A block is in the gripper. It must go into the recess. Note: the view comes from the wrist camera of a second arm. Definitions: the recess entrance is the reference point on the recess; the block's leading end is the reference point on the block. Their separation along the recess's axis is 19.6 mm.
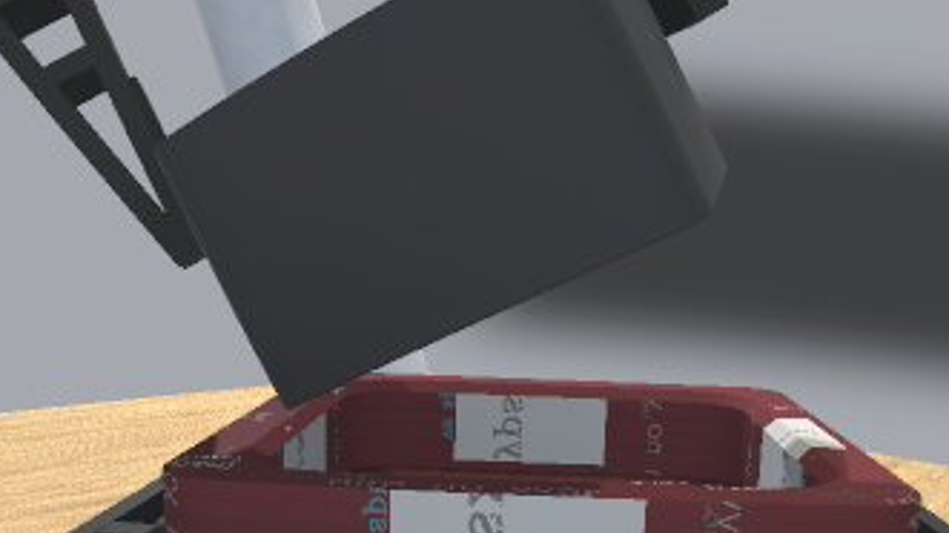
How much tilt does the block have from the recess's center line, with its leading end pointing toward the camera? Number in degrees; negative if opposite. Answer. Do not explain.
-3.5

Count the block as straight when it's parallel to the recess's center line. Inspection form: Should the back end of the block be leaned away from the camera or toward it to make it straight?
The back end should be leaned 3.5° away from the camera.

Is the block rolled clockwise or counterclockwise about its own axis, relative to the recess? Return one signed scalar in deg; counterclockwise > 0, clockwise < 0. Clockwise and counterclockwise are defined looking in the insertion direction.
-13.3

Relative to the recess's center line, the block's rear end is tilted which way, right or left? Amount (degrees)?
left, 28.2°

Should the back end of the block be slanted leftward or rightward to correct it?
It should be slanted rightward.

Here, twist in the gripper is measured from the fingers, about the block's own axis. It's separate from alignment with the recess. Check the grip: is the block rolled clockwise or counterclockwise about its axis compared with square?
clockwise

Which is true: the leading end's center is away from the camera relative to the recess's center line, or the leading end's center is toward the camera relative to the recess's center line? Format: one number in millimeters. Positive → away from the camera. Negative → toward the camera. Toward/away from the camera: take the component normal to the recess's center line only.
4.4

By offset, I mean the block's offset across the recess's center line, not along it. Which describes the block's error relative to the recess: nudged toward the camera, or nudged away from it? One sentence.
It's nudged away from the camera.
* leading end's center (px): x=530, y=273
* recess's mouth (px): x=544, y=421
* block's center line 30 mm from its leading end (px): x=432, y=76
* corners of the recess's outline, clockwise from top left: x=243, y=462, x=353, y=379, x=737, y=393, x=840, y=485
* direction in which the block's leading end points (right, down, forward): [0.44, 0.88, 0.20]
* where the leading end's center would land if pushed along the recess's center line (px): x=525, y=414
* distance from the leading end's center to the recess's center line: 5.1 mm
